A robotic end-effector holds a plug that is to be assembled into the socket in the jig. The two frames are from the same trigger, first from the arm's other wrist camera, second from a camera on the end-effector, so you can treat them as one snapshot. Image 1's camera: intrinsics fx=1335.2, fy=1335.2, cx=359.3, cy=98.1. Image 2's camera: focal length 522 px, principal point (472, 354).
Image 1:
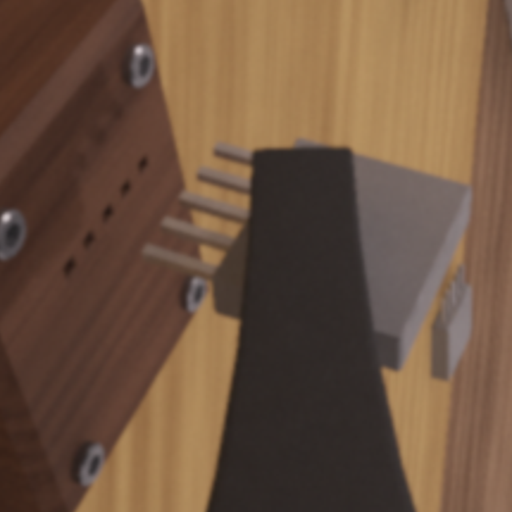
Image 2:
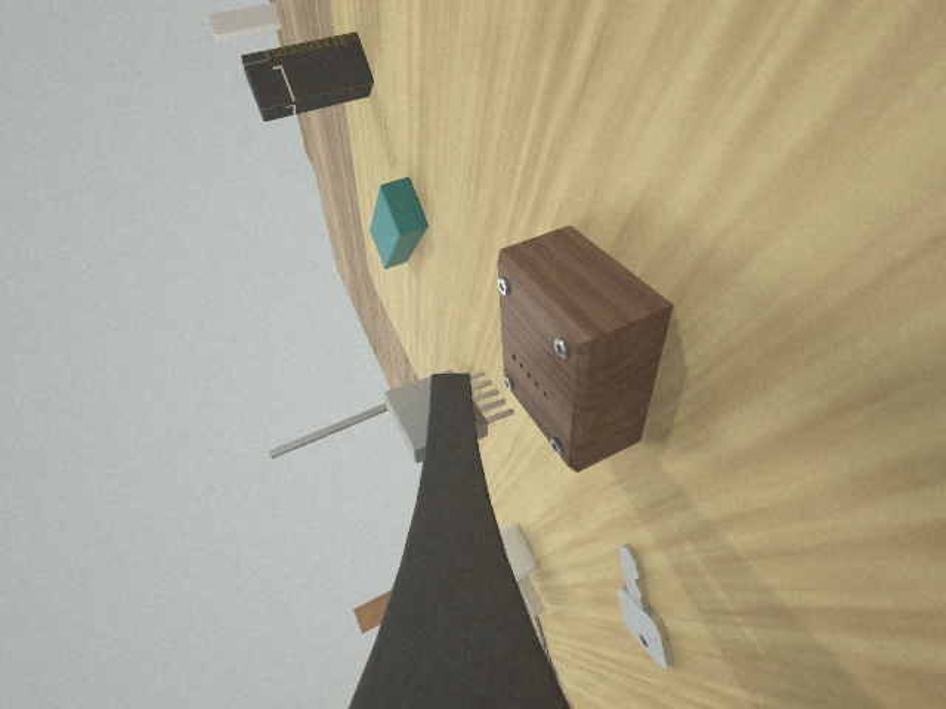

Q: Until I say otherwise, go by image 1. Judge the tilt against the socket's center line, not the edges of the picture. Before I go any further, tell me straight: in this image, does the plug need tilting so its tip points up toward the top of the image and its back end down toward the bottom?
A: No
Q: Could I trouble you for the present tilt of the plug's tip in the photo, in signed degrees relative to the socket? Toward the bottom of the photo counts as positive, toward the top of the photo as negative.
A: -4°
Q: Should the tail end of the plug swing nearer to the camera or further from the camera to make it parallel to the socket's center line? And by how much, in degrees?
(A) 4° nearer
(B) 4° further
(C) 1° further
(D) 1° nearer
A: A
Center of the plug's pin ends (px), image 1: (181, 198)
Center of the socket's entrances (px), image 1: (108, 215)
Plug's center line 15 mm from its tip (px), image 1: (334, 244)
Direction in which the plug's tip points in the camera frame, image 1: [-0.93, -0.25, 0.26]
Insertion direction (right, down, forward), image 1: [-0.93, -0.17, 0.32]
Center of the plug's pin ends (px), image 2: (498, 391)
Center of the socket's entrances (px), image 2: (528, 375)
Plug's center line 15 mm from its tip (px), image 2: (439, 412)
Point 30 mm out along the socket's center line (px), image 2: (409, 426)
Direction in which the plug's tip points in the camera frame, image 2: [0.89, -0.29, 0.34]
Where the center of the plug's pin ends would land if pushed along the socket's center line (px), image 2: (525, 379)
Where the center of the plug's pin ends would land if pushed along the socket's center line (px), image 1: (110, 183)
